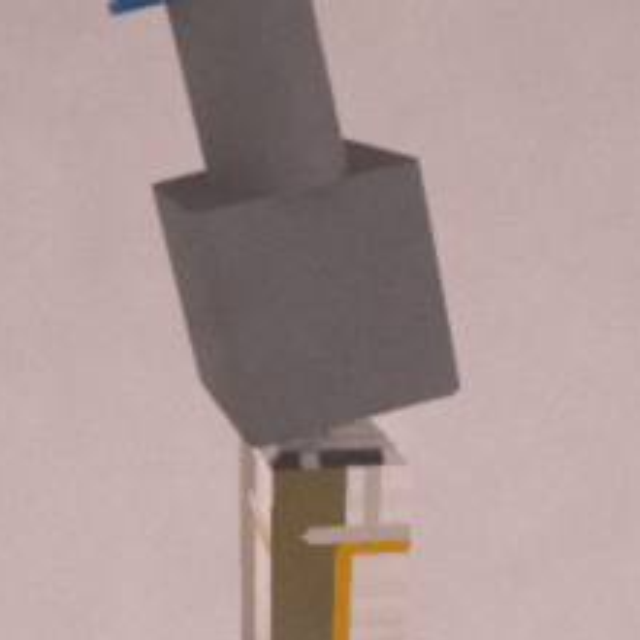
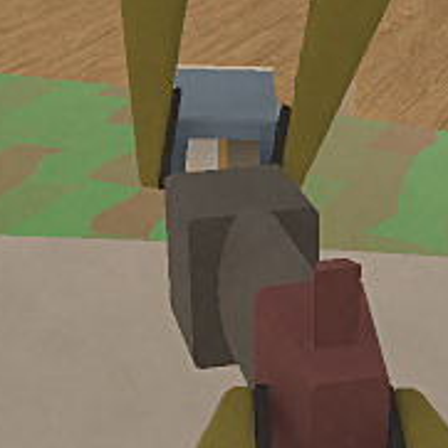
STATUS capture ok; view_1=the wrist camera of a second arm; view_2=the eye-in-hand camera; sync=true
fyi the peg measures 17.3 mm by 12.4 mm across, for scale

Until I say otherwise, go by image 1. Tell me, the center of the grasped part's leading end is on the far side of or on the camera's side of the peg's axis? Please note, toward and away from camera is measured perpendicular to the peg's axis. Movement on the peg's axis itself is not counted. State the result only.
Camera's side

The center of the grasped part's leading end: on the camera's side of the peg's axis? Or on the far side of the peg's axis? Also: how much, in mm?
Camera's side, 2 mm

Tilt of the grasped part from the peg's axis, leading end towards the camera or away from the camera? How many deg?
Away, 3.3°

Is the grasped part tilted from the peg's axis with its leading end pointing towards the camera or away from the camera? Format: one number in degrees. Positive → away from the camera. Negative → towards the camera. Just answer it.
3.3

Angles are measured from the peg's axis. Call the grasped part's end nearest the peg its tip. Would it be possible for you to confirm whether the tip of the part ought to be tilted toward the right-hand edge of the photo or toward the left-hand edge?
It ought to be tilted toward the left-hand edge.

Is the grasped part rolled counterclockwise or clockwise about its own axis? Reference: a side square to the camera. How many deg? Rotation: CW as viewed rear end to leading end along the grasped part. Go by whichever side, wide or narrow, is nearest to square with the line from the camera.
Counterclockwise, 11.7°

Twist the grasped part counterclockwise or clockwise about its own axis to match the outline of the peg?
Clockwise
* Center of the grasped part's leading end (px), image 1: x=322, y=386
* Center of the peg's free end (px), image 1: x=322, y=427
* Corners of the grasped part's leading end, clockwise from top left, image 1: x=198, y=381, x=380, y=332, x=465, y=393, x=250, y=451
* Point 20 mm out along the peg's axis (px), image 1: x=324, y=208
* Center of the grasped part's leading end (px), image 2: x=225, y=238
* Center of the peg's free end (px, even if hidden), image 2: x=221, y=241
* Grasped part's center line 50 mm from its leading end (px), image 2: x=316, y=395
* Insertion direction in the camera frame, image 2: [-0.01, -0.52, 0.86]
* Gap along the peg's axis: 5 mm
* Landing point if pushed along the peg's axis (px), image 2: x=225, y=227
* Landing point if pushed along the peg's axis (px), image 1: x=321, y=435

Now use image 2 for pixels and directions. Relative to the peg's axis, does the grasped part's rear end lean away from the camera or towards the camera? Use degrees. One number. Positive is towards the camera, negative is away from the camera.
0.4

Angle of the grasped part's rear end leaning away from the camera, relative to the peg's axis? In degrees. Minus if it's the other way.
-0.4
